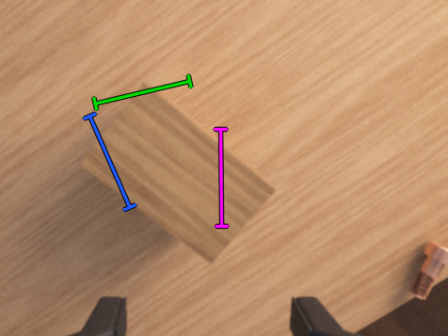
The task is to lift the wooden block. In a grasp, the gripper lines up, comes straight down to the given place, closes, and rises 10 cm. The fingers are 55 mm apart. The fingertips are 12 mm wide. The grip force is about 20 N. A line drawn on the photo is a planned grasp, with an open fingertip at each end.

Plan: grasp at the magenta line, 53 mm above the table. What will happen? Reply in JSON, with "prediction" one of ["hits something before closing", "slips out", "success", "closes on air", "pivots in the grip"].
{"prediction": "hits something before closing"}
